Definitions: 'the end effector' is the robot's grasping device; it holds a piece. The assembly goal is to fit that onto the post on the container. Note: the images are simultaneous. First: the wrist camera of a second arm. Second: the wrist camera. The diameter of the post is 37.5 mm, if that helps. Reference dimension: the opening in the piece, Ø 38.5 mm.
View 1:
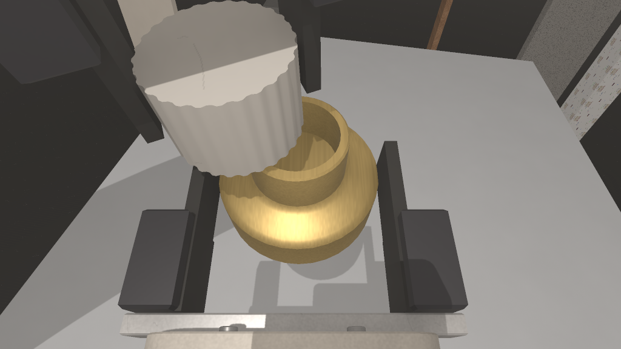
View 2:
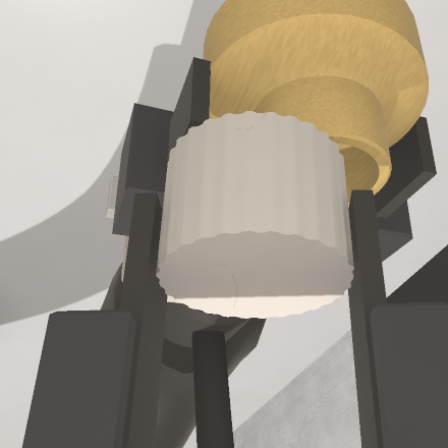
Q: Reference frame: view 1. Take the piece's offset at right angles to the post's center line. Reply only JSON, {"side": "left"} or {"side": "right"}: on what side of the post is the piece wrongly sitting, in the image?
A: {"side": "left"}

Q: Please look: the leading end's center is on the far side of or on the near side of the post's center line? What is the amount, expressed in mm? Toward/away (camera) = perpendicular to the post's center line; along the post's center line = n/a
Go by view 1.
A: 5.8 mm to the far side

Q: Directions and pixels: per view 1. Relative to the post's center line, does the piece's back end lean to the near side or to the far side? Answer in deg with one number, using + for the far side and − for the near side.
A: +2

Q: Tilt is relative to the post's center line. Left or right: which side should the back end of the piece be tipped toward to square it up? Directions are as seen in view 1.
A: Right

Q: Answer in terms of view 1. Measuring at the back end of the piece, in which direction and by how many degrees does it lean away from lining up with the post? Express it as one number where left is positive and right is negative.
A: +2°

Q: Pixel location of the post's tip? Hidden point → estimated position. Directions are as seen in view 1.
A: (296, 134)

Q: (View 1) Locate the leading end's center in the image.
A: (239, 122)

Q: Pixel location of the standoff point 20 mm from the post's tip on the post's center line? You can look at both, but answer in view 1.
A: (294, 92)

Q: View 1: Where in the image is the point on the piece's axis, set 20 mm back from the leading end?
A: (224, 77)

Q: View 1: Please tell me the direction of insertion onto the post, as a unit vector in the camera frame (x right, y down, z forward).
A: [0.00, 0.52, 0.86]

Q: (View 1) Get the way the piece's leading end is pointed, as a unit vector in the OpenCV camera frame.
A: [0.04, 0.54, 0.84]

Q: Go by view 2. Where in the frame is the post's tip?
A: (322, 178)

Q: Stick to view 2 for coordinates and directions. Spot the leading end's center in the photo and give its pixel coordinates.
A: (257, 171)

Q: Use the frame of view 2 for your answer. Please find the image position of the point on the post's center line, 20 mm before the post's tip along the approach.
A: (328, 244)

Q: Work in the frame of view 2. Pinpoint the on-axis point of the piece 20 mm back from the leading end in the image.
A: (256, 240)

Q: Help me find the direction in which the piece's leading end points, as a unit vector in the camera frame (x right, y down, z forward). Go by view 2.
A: [-0.03, -0.86, 0.51]

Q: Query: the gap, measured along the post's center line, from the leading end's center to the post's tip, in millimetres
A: 3.5

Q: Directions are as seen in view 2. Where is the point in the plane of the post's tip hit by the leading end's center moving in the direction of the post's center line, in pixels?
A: (256, 160)

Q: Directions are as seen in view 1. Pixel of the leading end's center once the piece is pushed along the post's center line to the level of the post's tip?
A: (241, 129)

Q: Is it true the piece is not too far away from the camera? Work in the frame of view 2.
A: Yes
